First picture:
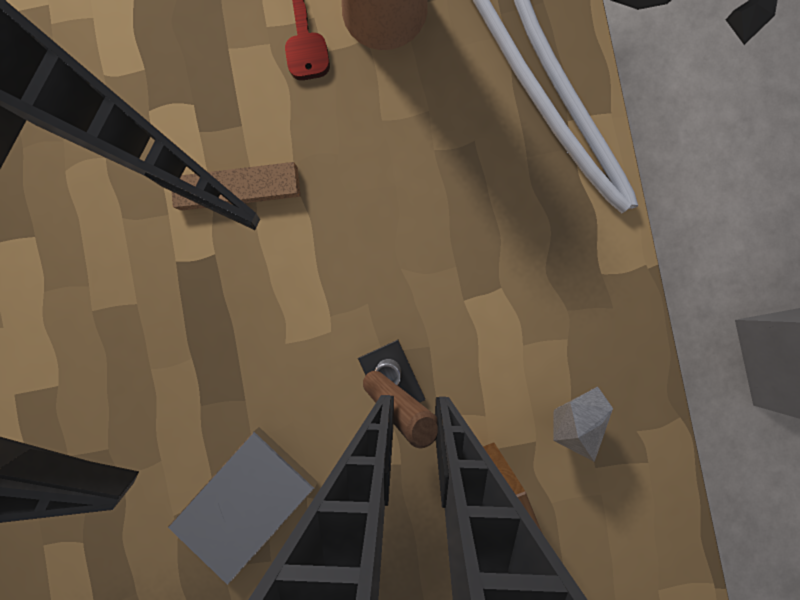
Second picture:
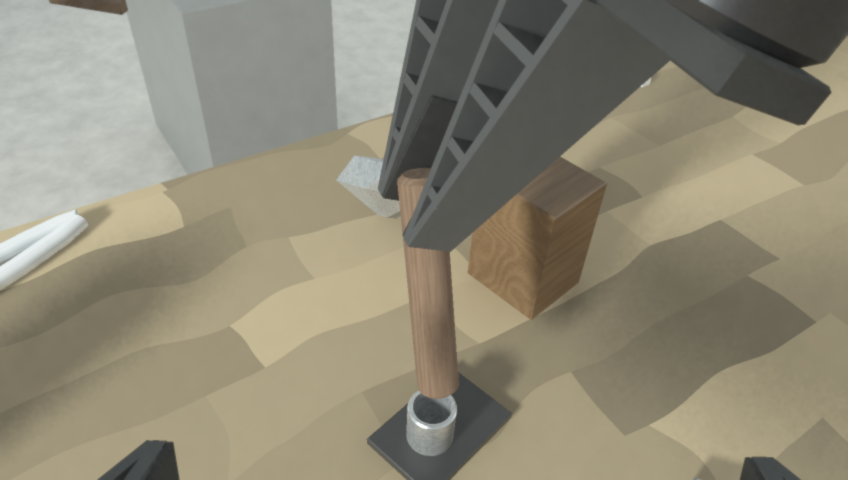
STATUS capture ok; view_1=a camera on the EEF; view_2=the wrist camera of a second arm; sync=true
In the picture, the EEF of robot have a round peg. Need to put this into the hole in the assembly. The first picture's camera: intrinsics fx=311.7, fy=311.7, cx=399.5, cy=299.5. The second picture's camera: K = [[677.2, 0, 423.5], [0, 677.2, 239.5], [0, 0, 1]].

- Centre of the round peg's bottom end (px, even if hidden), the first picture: (373, 381)
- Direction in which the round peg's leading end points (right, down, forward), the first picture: [-0.33, 0.00, 0.94]
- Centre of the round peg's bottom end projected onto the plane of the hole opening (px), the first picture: (376, 374)
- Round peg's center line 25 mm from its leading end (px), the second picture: (431, 302)
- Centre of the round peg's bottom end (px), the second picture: (438, 389)
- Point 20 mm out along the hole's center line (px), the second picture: (436, 362)
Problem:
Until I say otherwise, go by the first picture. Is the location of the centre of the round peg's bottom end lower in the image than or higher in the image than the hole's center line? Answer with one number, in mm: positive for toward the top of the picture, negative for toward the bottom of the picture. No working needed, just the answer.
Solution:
1.3
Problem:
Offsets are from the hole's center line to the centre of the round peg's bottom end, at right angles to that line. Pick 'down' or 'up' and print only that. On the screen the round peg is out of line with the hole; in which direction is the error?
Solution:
up
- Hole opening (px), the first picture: (386, 377)
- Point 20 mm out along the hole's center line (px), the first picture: (383, 387)
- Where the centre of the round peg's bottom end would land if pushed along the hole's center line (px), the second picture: (435, 423)
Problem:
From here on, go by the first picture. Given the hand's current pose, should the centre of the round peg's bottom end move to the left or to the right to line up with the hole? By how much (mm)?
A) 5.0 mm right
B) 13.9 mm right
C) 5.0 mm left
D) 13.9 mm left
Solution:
A
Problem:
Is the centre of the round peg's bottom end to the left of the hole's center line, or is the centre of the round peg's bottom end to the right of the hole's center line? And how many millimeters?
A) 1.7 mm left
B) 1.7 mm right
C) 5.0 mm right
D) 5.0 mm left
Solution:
D
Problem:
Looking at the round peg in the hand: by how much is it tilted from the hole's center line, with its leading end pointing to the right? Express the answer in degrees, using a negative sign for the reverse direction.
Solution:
-21
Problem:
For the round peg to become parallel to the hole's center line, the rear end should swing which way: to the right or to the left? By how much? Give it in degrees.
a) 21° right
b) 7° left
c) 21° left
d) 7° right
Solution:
c
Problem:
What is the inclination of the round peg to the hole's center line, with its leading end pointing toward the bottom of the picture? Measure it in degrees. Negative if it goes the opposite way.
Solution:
-1
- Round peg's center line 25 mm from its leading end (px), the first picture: (390, 398)
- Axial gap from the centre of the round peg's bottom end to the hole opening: 15.6 mm
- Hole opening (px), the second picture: (432, 406)
